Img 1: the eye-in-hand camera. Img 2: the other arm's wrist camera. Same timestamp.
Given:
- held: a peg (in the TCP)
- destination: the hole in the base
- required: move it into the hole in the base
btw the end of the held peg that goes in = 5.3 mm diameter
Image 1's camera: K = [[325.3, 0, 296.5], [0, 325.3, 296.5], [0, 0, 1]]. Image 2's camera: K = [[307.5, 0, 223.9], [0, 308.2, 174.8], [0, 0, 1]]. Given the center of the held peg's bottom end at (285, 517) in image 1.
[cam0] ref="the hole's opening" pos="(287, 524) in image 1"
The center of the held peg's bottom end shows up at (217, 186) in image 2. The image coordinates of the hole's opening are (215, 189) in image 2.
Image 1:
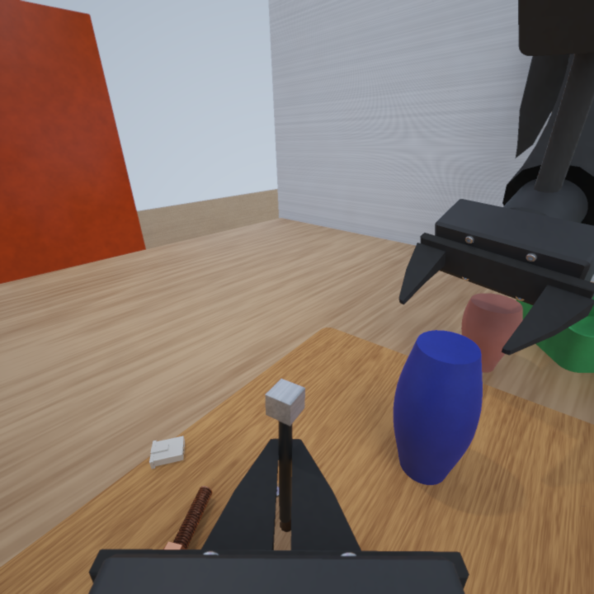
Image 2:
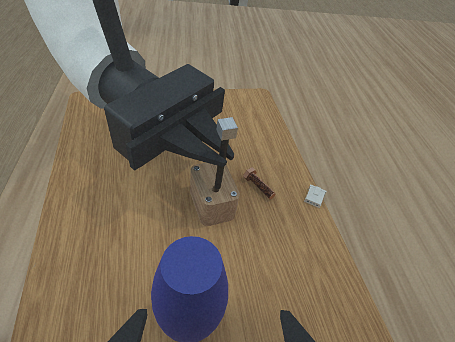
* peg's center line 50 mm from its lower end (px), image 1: (285, 431)
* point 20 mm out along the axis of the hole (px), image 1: (285, 495)
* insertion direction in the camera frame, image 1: [0.03, 0.90, 0.44]
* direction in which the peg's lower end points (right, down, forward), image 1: [-0.02, 0.92, 0.40]
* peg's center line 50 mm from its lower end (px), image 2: (224, 144)
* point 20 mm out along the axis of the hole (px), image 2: (217, 172)
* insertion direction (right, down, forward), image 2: [-0.10, 0.67, 0.74]
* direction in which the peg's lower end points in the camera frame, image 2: [-0.11, 0.62, 0.78]
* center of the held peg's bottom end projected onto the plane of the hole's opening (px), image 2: (217, 189)
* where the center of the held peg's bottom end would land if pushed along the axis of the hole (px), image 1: (285, 521)
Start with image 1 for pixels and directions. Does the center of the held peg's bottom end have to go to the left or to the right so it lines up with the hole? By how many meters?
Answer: right, 0.0006 m
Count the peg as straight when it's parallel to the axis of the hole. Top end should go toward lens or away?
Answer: toward
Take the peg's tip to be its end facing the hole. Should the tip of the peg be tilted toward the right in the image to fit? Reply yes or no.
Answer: yes
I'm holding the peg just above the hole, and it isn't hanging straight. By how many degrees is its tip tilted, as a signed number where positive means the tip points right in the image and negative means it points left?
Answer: -3°
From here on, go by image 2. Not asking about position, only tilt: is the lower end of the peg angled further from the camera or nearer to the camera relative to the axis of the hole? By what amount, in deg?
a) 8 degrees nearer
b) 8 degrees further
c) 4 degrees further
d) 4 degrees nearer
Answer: c
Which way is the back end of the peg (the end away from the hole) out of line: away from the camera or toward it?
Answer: Toward it
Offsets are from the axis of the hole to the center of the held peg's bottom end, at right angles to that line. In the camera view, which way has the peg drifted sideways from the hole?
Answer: To the right
